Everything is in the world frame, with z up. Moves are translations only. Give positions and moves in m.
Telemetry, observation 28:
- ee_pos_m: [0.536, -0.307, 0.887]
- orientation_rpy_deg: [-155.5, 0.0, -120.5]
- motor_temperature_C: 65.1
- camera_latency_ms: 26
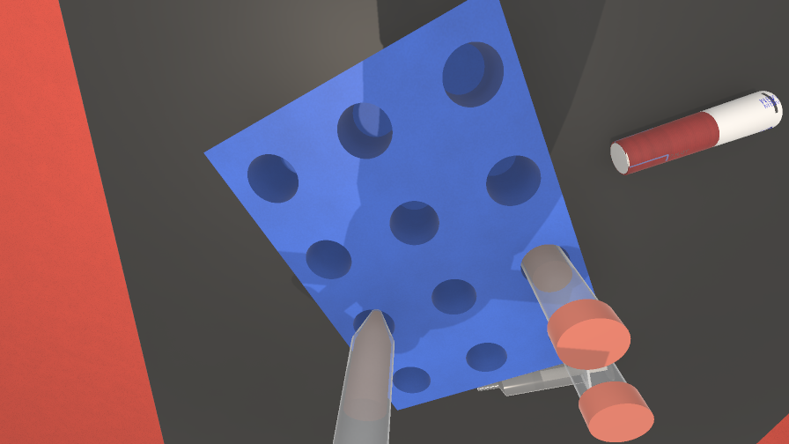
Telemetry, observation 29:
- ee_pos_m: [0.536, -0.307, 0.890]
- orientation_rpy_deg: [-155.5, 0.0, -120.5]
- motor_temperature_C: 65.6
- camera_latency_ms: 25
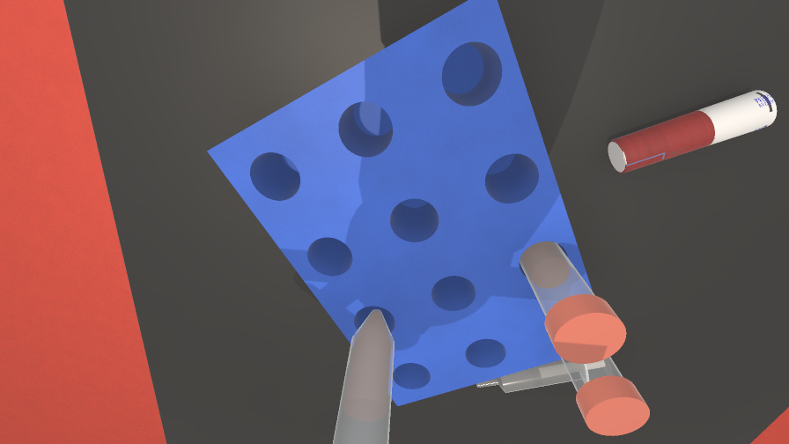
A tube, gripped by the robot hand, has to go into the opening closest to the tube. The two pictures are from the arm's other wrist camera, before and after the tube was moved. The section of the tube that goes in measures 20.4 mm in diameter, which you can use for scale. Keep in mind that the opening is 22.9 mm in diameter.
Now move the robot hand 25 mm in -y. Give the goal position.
[0.536, -0.332, 0.890]

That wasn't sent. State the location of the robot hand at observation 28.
[0.536, -0.307, 0.887]

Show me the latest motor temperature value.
65.6 C

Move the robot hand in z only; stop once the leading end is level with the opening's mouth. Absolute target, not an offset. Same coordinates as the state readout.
[0.536, -0.307, 0.883]
